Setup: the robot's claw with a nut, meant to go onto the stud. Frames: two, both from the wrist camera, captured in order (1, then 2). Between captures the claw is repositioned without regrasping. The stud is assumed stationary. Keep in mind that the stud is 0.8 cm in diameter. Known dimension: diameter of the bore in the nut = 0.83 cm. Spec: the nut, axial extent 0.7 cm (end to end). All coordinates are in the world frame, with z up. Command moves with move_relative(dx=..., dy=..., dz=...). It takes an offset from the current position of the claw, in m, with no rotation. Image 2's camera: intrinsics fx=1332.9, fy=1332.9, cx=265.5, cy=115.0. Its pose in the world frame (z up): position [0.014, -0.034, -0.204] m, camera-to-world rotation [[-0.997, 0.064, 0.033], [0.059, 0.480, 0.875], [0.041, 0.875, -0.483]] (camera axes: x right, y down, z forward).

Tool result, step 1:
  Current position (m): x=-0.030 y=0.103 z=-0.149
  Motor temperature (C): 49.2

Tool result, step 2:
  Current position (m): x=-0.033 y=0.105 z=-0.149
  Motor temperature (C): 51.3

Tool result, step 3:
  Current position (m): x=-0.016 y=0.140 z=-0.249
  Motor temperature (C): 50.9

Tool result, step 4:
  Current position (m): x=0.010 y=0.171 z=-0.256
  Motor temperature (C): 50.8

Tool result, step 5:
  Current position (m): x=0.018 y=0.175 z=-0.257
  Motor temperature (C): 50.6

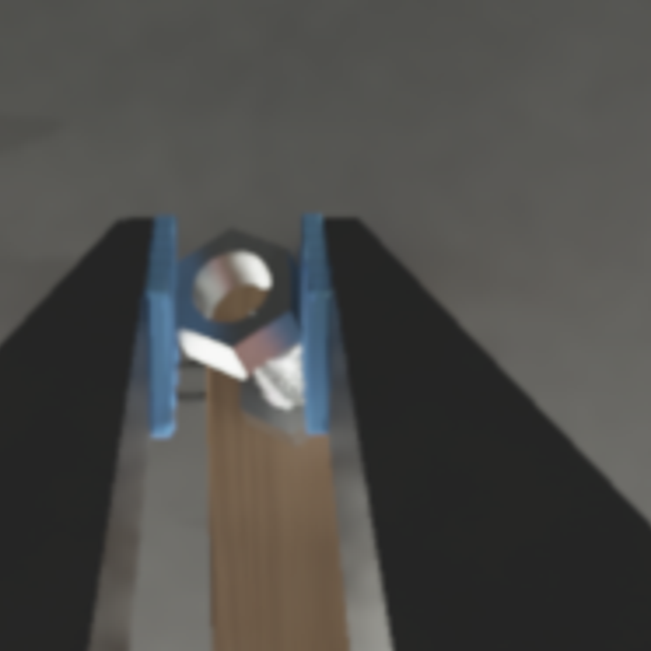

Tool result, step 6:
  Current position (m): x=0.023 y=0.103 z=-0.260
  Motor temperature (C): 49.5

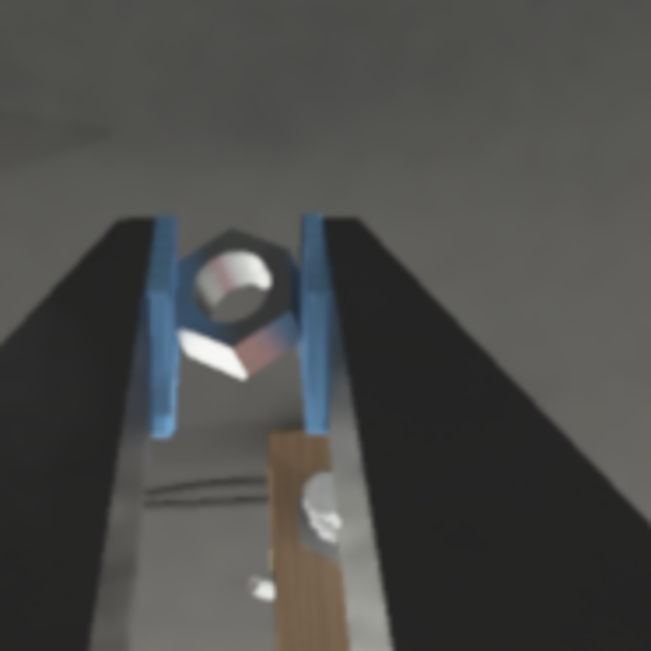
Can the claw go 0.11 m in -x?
move_relative(dx=-0.110, dy=0.000, dz=0.000)
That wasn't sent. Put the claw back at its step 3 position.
move_relative(dx=-0.039, dy=0.037, dz=0.011)
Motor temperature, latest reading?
49.5 C
